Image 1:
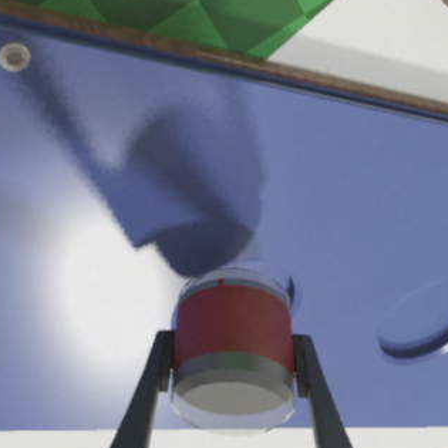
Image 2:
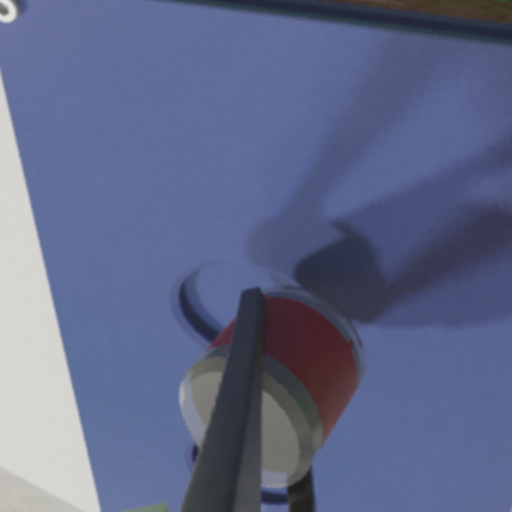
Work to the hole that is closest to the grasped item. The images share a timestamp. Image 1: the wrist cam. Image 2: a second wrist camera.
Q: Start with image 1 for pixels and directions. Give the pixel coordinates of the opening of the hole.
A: (237, 310)
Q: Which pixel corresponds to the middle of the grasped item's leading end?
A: (233, 297)
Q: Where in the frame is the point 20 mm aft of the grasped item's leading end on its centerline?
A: (232, 366)
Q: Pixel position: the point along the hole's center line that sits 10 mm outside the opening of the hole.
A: (249, 336)
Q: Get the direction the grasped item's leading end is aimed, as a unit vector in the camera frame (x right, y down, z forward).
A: [0.07, -0.65, 0.76]
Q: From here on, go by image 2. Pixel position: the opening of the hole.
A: (249, 318)
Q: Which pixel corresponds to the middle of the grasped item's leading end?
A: (305, 339)
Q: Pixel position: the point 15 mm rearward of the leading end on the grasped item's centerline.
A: (276, 379)
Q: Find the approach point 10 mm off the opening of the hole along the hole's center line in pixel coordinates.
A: (238, 352)
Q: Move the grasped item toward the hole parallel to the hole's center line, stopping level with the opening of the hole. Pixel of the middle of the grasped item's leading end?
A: (315, 298)
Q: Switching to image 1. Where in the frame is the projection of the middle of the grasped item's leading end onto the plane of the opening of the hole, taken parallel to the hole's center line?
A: (219, 266)
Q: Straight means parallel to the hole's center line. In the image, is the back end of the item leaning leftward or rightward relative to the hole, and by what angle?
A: Leftward, 21°
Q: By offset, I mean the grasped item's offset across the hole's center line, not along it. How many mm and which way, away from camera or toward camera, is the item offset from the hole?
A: 20.5 mm toward the camera.
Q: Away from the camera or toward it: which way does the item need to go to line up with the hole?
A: away
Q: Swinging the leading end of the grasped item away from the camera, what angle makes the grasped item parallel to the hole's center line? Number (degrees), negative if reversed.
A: 1
